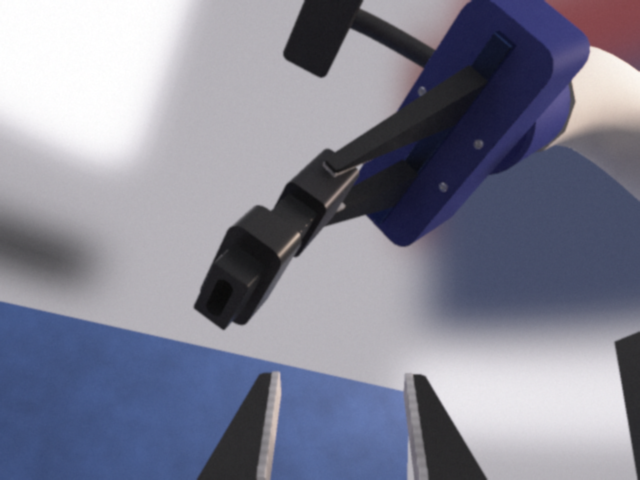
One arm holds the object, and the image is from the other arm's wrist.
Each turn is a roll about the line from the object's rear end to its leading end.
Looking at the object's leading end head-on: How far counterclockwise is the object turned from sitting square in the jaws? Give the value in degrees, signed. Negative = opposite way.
1
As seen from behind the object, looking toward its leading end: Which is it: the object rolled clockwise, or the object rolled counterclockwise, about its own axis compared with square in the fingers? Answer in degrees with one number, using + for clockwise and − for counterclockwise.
1
